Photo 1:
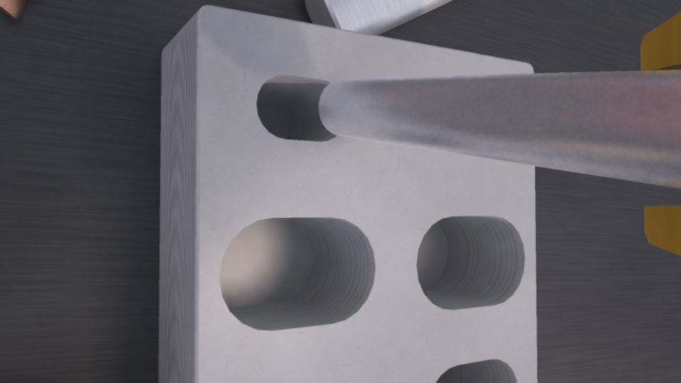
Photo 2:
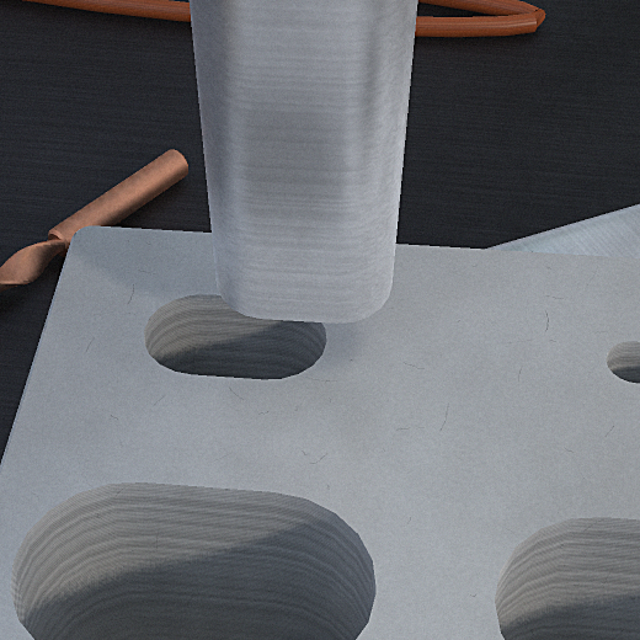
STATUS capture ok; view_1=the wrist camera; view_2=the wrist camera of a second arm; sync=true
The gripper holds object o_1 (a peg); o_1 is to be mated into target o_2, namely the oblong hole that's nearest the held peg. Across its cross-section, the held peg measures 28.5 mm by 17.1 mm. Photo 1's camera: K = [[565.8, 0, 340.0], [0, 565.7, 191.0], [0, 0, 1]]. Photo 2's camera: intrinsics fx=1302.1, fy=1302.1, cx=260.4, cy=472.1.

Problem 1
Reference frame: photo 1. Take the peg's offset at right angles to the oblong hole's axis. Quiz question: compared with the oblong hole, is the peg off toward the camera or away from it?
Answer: Away from it

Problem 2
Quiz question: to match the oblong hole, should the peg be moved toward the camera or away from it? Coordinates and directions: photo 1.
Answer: Toward it

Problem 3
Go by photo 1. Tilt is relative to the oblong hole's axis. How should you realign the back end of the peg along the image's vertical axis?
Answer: Tilt it up

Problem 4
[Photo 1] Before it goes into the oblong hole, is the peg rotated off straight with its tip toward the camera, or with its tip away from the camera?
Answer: It's rotated with its tip away from the camera.

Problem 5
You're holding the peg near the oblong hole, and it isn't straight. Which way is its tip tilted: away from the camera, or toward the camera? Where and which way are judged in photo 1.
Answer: away

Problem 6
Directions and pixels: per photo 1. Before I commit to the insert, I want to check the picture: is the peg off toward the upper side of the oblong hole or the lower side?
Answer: It's off toward the lower side in the picture.
